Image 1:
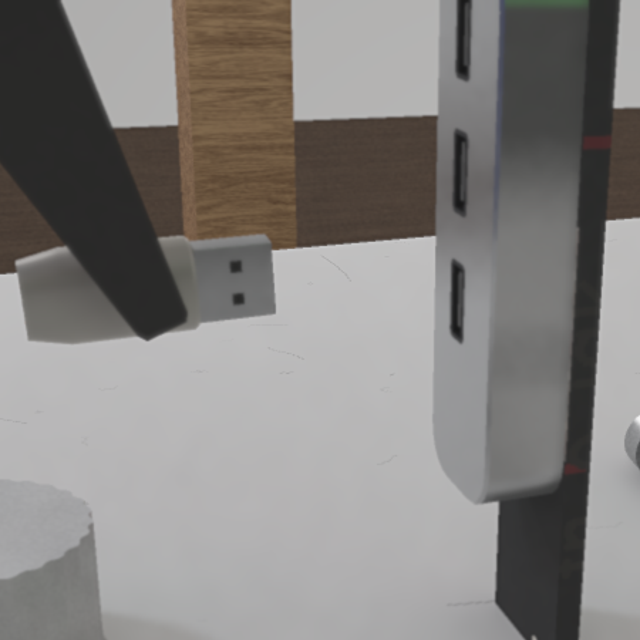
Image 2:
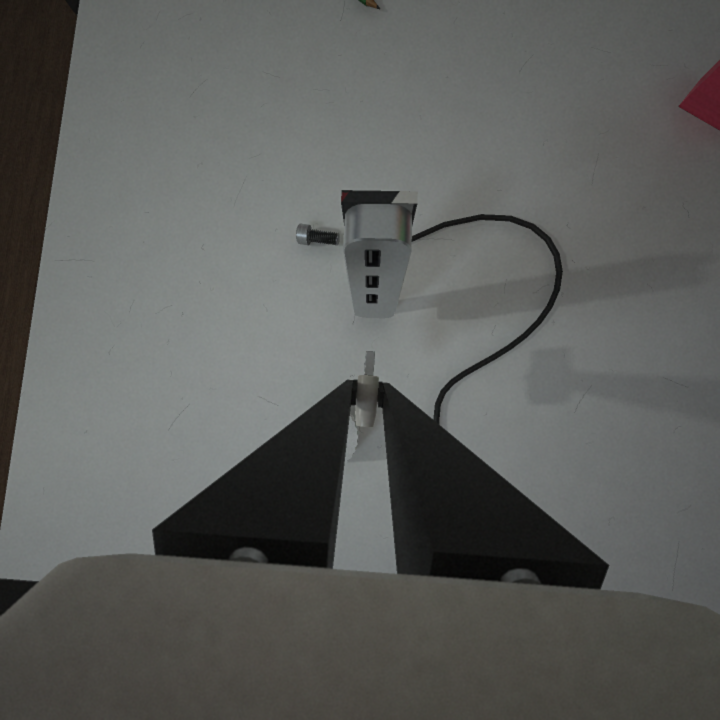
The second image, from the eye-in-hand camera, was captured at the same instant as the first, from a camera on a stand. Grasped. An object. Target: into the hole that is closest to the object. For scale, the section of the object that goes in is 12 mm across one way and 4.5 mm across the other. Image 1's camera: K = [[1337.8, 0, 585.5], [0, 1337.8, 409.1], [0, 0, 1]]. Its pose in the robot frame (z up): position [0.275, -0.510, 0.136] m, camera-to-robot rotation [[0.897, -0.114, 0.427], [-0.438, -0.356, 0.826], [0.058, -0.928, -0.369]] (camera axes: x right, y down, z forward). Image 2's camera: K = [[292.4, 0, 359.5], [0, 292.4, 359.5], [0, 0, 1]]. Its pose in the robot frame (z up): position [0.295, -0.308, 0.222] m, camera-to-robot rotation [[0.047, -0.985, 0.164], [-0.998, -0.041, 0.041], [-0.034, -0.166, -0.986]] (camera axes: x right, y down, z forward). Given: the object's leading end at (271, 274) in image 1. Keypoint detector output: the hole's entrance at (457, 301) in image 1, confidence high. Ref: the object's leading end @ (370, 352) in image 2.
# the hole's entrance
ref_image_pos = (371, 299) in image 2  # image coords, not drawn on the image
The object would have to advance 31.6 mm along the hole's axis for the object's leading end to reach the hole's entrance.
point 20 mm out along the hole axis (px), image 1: (342, 311)
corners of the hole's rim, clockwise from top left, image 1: (453, 262), (463, 270), (461, 340), (451, 331)
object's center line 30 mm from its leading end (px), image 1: (69, 296)
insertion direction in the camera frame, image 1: [0.90, -0.11, 0.43]
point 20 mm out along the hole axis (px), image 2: (370, 334)
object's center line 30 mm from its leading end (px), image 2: (365, 412)
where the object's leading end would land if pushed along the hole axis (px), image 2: (372, 294)
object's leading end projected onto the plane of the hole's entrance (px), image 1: (459, 261)
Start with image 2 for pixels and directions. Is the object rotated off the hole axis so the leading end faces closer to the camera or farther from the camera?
closer
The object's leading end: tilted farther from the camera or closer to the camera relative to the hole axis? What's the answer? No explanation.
closer
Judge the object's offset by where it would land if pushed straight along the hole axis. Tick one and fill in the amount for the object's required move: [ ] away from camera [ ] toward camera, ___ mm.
Away from camera, 7.2 mm
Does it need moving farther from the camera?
Yes.
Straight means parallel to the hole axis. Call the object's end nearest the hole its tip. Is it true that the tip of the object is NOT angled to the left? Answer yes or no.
yes
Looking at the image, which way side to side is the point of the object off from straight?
Right
